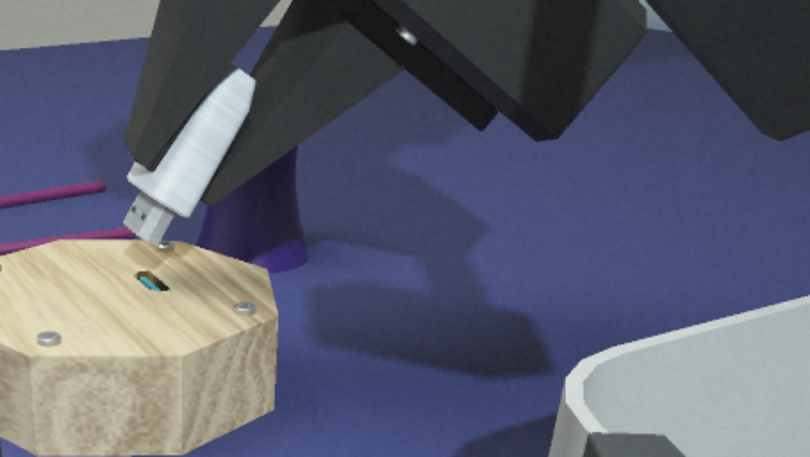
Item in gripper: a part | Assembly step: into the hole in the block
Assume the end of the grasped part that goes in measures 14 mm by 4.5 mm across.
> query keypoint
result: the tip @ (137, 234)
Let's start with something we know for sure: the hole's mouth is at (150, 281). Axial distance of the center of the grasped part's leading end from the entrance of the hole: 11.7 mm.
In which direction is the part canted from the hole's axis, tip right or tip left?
left

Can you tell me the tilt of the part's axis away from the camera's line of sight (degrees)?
86

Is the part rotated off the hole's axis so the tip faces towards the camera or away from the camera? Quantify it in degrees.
13° towards

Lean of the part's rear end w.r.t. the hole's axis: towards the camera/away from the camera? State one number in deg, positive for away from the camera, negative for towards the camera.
13

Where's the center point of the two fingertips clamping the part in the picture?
(166, 176)

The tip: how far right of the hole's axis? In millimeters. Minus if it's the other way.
-2.8

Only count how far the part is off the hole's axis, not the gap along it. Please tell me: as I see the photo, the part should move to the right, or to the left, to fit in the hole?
To the right

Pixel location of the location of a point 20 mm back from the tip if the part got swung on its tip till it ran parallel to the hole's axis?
(135, 144)

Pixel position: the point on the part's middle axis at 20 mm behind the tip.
(180, 155)

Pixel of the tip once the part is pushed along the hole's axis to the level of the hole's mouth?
(138, 282)
